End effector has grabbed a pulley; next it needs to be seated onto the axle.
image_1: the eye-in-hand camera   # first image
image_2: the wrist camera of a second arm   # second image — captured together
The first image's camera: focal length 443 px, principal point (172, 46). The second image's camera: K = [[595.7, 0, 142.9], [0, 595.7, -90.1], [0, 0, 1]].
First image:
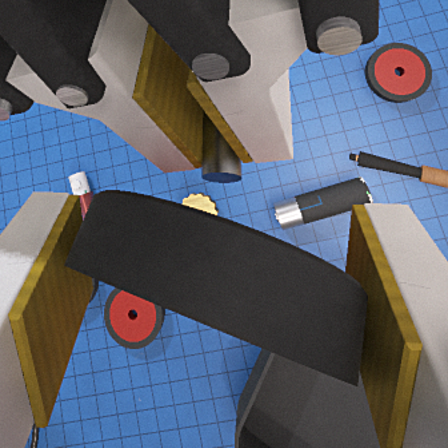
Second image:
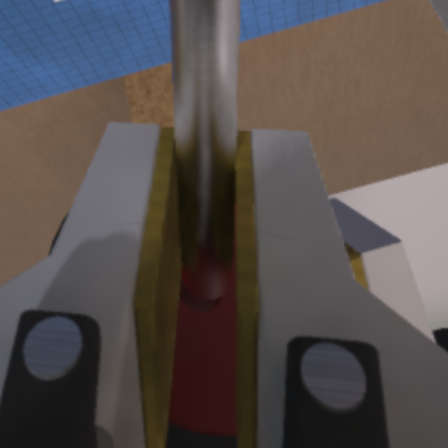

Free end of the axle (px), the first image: (221, 177)
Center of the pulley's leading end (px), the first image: (220, 243)
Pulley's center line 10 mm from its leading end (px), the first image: (203, 307)
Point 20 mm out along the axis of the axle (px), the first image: (221, 309)
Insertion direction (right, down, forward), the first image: [0.06, -0.86, 0.51]
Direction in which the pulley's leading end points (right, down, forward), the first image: [0.33, -0.82, 0.47]
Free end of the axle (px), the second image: (207, 272)
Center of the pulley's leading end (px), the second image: (198, 286)
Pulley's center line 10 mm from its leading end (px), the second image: (183, 326)
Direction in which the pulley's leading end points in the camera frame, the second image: [0.21, -0.89, -0.41]
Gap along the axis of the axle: 10 mm
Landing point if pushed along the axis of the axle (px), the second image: (197, 247)
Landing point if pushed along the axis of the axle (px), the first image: (221, 183)
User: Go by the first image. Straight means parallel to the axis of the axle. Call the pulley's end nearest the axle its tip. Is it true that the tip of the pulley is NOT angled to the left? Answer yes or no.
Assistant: yes
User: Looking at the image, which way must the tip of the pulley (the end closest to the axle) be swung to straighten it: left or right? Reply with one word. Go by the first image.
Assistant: left
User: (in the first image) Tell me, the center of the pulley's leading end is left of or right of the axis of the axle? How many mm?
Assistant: 0 mm
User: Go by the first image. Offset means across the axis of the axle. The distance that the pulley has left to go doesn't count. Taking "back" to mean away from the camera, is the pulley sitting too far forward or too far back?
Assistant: too far back
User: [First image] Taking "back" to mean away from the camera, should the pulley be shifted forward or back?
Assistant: forward
